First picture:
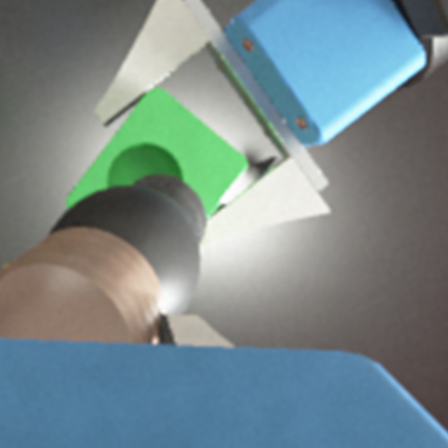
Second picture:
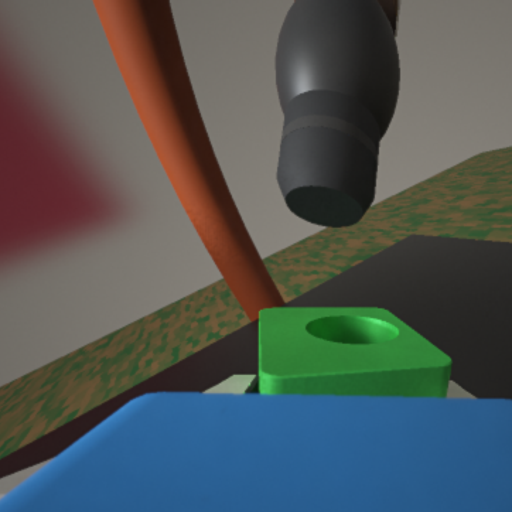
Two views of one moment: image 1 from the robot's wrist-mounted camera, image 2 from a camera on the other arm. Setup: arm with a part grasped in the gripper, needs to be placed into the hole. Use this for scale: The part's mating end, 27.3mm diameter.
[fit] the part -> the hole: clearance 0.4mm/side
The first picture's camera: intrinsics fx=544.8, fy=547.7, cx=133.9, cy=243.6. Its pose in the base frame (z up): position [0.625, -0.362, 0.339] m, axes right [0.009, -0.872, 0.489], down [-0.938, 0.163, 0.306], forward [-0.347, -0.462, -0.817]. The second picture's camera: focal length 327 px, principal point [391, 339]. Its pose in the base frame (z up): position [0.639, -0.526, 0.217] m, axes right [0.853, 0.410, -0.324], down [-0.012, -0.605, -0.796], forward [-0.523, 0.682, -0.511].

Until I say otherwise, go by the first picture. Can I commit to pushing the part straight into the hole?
No. Tilt the part's tail end 23° right and 14° up in the image, pivoting on its tip. Shift the part 2.4 mm left and 10.3 mm up in the image. Then slide it straight in.
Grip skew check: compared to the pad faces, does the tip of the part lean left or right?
Right
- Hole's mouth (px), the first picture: [145, 182]
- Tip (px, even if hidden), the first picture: [166, 213]
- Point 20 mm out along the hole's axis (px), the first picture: [152, 180]
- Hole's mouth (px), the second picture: [353, 328]
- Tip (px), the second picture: [324, 208]
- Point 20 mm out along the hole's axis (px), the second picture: [356, 261]
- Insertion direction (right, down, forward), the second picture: [-0.09, 0.94, 0.33]
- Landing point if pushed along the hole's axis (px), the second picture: [322, 322]
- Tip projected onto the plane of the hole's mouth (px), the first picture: [151, 210]
